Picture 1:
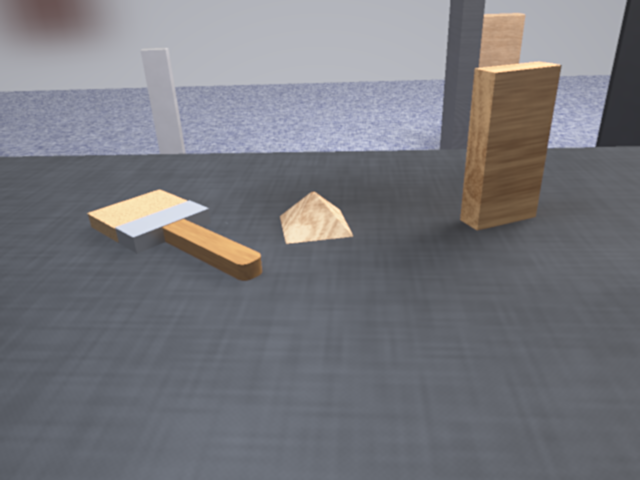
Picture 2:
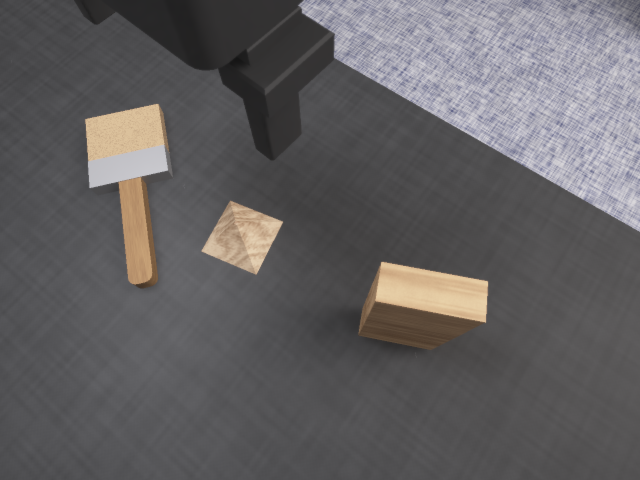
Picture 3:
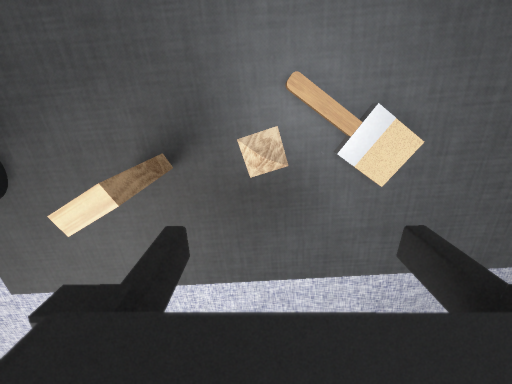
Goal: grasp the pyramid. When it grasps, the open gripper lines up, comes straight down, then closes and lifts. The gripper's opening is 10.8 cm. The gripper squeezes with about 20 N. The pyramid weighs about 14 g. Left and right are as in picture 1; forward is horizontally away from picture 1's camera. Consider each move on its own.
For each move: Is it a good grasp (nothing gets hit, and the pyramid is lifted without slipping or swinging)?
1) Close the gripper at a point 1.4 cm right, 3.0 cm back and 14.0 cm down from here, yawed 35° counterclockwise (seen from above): No.
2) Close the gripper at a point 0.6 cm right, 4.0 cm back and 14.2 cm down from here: No.
